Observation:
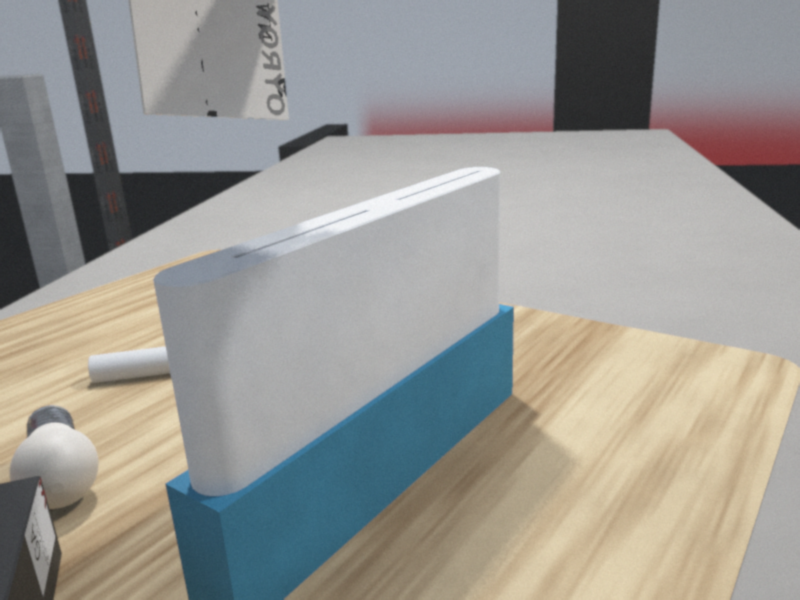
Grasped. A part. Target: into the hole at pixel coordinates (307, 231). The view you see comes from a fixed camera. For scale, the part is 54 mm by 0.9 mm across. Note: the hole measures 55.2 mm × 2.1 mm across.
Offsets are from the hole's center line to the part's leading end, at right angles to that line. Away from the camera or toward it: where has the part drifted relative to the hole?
Away from it
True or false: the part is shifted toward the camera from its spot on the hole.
False
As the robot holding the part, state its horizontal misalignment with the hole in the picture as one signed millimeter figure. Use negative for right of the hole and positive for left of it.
+20 mm
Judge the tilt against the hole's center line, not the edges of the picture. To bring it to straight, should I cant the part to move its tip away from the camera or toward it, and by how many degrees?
Tip away from the camera, 11°
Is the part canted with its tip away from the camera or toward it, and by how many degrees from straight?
Tip toward the camera, 11°
